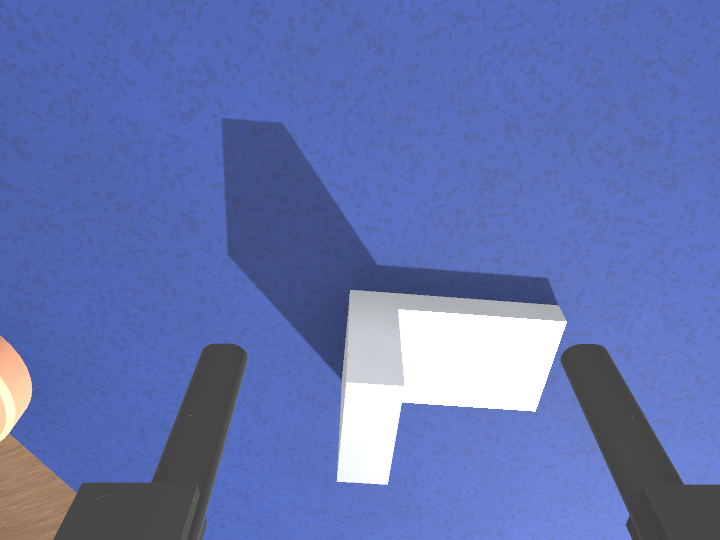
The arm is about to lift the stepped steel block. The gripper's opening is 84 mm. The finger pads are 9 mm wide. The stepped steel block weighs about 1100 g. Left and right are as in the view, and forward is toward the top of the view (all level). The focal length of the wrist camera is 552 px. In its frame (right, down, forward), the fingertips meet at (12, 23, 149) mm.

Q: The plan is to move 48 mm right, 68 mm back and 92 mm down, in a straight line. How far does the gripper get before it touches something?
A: About 82 mm
